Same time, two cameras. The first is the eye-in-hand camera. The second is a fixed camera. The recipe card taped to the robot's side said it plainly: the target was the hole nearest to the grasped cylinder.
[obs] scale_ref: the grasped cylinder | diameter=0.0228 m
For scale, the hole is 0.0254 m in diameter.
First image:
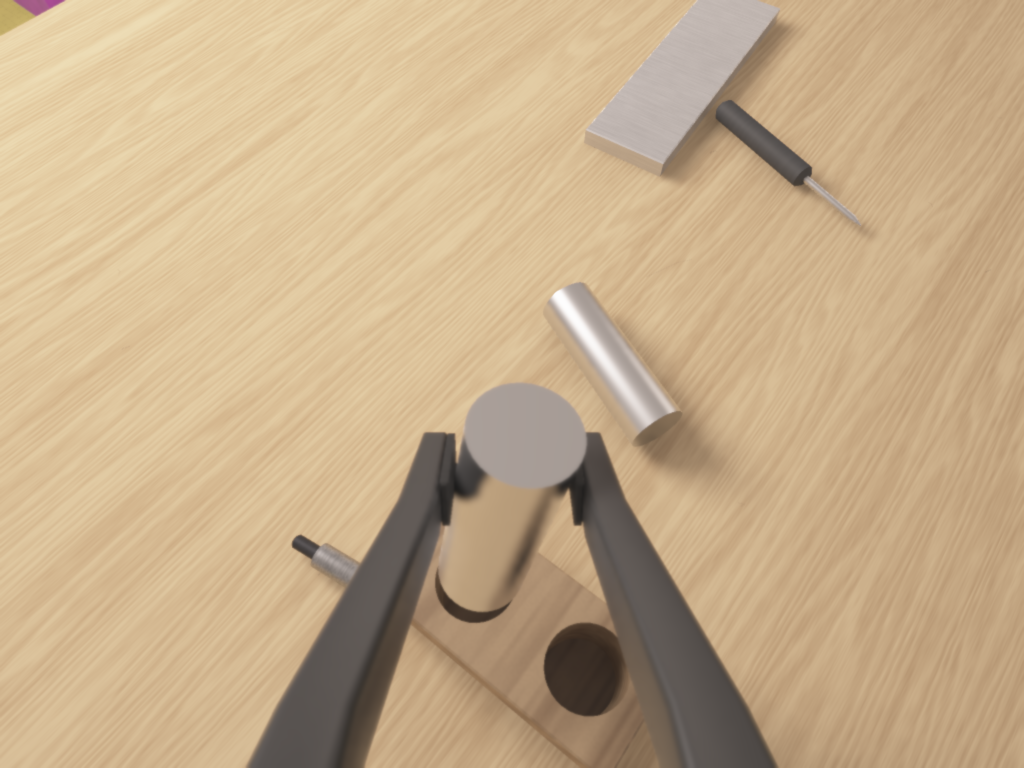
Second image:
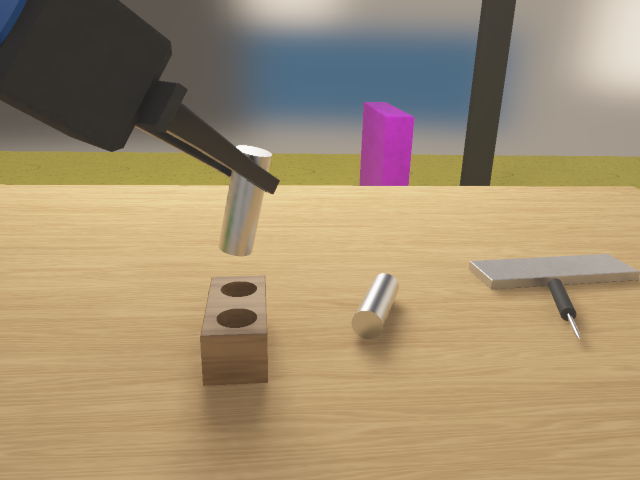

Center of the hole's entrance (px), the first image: x=476, y=580
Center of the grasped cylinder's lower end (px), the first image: x=481, y=568
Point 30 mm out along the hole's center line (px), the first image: x=470, y=555
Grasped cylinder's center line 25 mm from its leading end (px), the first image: x=494, y=529
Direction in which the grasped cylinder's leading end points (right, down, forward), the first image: [-0.16, 0.58, 0.80]
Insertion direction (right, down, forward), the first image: [0.00, 0.48, 0.88]
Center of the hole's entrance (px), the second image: x=239, y=288
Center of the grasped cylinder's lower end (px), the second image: x=235, y=248
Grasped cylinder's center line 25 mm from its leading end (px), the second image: x=241, y=214
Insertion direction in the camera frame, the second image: [-0.02, 0.94, 0.35]
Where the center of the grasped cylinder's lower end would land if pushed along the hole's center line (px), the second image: x=236, y=292
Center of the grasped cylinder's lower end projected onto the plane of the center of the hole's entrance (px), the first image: x=485, y=593
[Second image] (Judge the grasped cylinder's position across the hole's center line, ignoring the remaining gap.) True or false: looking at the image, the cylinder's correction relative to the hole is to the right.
True
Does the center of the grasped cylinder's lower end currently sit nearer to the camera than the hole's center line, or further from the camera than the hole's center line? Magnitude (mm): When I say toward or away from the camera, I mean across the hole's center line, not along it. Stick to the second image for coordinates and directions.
5 mm nearer
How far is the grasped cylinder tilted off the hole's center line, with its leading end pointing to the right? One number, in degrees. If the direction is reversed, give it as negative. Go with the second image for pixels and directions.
-11
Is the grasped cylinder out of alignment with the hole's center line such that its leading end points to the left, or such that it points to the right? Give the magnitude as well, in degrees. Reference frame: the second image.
11 degrees left
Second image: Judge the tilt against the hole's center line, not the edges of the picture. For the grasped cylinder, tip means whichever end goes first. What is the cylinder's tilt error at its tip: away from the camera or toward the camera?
The tip is off by 3° away from the camera.
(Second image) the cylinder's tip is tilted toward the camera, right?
no
